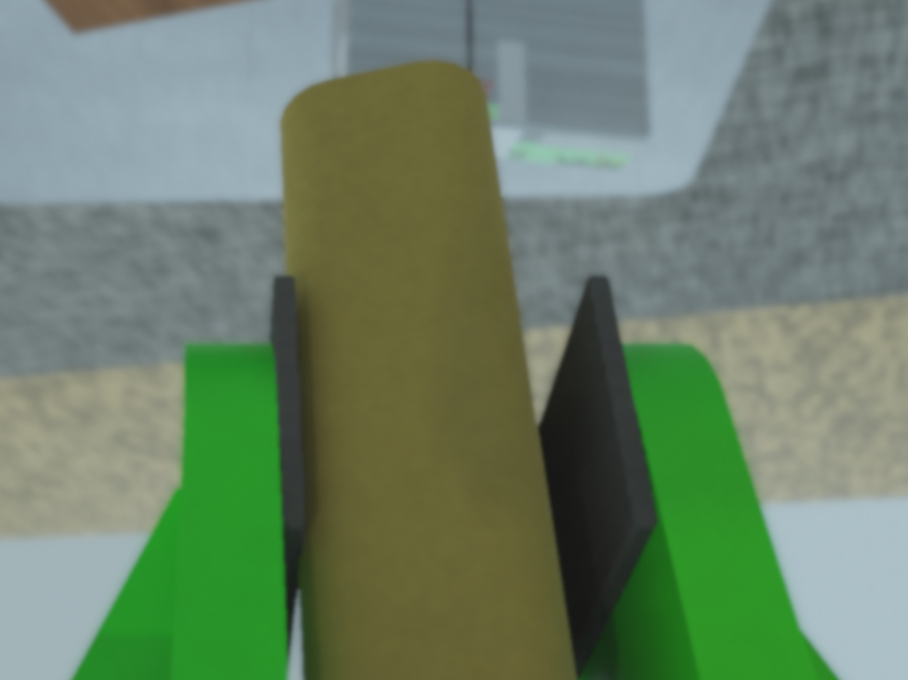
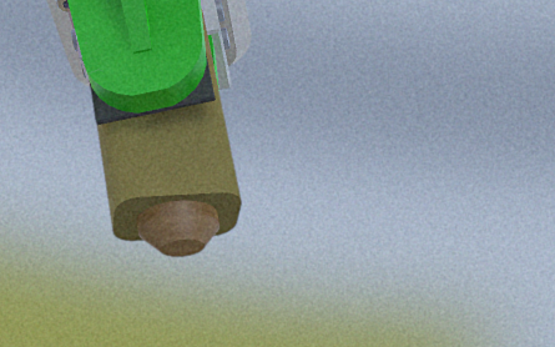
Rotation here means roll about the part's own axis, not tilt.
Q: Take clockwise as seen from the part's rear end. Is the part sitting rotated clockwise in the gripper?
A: No
